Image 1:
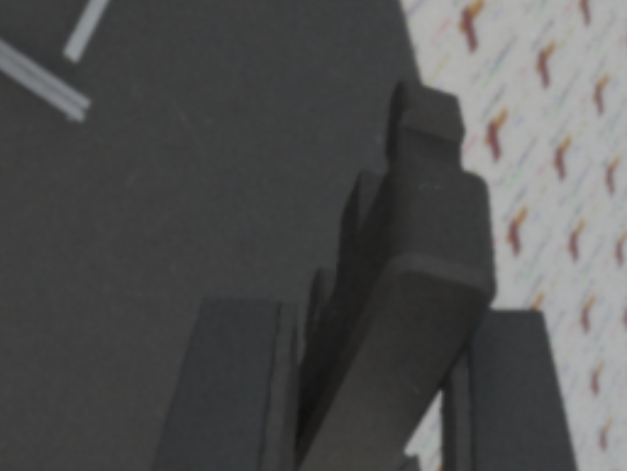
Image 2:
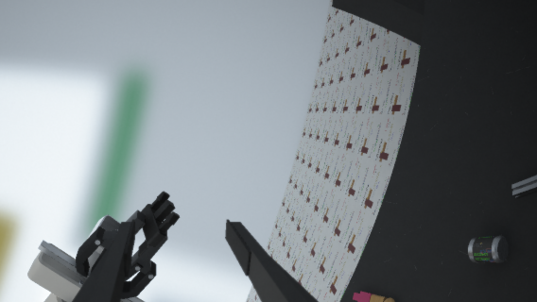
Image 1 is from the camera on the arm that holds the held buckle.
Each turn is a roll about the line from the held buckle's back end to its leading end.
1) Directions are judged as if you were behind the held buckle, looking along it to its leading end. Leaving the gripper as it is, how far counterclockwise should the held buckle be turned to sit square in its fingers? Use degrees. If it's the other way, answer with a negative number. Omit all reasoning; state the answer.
18
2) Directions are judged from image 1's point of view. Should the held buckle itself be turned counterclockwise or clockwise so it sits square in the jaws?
Counterclockwise
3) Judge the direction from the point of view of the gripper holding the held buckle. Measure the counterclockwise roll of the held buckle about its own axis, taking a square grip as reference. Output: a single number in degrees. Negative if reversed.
-18
